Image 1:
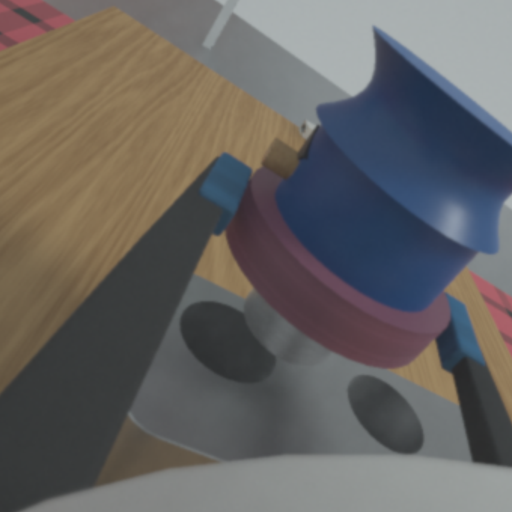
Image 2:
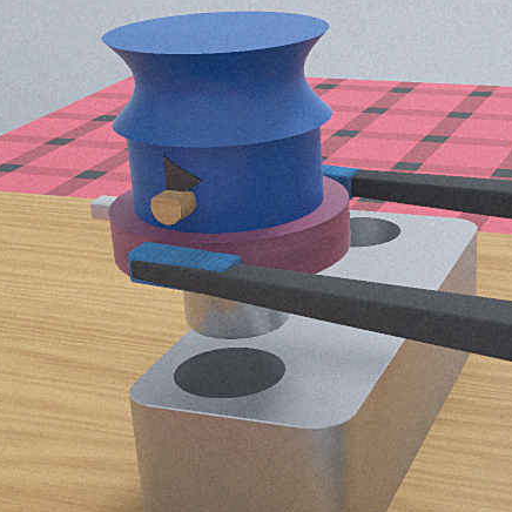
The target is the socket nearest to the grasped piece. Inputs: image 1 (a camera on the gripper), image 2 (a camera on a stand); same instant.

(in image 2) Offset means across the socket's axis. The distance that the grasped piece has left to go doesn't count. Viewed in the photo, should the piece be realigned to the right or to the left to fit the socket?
Left

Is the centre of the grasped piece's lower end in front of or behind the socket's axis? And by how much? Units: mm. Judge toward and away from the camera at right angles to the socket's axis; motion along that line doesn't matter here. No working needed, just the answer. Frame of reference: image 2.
10.5 mm behind

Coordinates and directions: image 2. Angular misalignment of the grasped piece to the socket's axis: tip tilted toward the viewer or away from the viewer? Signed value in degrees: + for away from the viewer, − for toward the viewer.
0
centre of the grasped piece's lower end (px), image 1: (286, 328)
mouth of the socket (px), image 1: (229, 340)
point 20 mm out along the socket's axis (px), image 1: (271, 284)
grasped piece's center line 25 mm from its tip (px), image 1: (342, 259)
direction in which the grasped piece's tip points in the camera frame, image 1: [-0.58, 0.72, 0.37]
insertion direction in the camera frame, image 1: [-0.58, 0.72, 0.38]
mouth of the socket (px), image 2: (229, 371)
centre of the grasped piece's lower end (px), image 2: (238, 318)
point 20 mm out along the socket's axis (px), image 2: (223, 296)
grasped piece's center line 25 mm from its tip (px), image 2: (231, 223)
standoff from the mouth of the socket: 9.5 mm
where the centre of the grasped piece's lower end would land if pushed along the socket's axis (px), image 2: (241, 352)
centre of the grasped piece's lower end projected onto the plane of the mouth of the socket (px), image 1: (266, 353)

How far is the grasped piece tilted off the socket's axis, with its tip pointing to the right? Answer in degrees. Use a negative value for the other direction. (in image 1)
0
